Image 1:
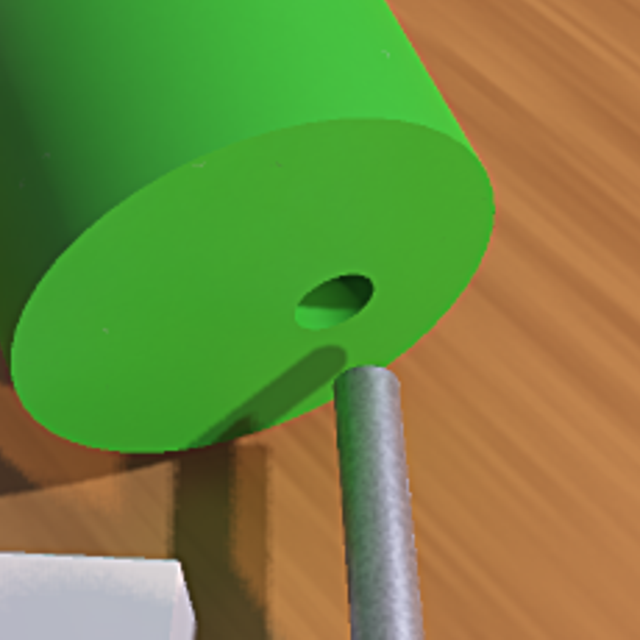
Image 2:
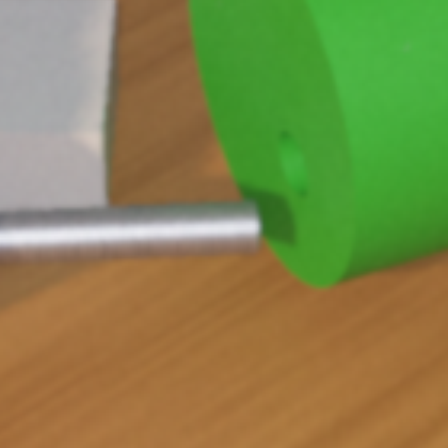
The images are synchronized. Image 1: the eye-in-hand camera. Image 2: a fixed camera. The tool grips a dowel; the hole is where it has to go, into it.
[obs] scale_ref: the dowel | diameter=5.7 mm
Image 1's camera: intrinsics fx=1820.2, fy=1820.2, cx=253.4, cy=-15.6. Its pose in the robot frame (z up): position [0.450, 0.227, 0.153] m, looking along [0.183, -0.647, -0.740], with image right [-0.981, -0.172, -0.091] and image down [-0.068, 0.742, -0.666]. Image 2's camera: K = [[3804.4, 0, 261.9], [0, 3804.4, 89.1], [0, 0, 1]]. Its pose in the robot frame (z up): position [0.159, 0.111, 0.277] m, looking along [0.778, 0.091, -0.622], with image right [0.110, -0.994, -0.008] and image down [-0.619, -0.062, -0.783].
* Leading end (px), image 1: (365, 381)
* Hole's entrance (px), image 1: (334, 302)
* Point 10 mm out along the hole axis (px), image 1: (380, 397)
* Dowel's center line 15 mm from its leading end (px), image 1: (379, 541)
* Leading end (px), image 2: (257, 226)
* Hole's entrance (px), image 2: (293, 164)
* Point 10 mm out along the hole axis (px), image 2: (207, 189)
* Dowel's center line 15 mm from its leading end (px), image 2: (118, 232)
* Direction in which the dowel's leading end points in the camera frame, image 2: [0.99, -0.04, 0.09]
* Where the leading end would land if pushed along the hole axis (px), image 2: (296, 215)
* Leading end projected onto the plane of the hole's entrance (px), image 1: (345, 340)
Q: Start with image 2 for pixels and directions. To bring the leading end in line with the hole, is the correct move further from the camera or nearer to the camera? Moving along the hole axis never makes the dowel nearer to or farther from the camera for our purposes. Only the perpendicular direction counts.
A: Nearer
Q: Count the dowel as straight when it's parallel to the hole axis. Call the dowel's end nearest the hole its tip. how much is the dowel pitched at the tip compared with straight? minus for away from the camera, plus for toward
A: +12.7°
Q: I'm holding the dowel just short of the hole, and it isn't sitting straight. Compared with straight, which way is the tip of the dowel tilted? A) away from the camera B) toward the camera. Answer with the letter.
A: B
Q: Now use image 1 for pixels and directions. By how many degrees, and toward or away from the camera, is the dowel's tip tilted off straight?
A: 5.6 degrees, away from the camera.
